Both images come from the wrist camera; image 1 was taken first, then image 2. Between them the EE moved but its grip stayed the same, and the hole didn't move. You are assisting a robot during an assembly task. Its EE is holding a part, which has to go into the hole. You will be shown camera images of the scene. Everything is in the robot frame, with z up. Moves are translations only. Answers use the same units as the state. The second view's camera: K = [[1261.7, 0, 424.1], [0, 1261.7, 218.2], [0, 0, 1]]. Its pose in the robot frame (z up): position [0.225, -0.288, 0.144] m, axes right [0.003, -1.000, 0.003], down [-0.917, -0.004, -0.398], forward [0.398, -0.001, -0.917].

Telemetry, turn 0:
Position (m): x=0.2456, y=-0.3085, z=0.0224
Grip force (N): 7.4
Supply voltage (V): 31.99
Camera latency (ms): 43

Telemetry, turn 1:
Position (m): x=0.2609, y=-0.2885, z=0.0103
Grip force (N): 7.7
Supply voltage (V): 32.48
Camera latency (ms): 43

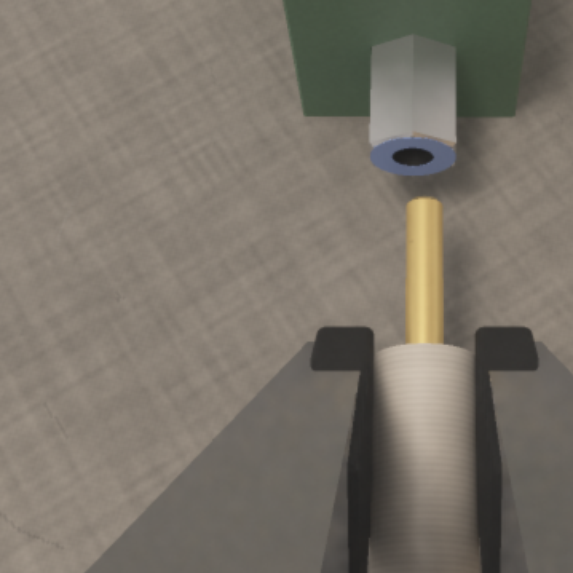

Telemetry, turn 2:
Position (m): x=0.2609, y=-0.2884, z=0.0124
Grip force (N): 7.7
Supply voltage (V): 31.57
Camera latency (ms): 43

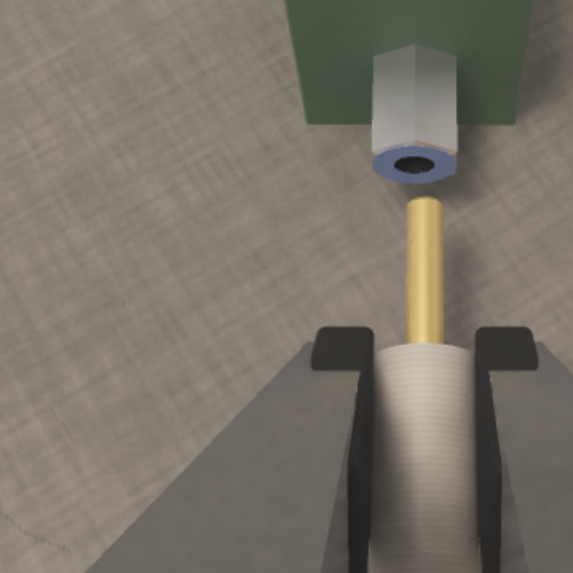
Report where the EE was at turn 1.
x=0.2609, y=-0.2885, z=0.0103
